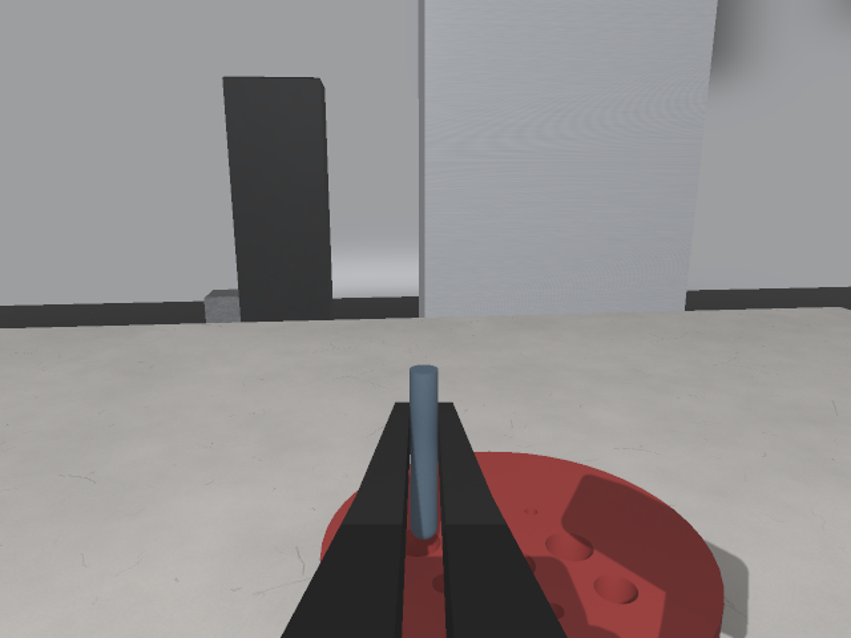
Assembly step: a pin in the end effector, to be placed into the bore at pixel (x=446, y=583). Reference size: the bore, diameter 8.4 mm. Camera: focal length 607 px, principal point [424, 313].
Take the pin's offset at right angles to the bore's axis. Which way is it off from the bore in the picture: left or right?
Left
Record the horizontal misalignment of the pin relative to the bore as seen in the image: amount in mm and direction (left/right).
6.6 mm left
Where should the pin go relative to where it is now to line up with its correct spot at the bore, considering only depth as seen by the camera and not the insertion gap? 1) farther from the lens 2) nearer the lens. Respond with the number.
2
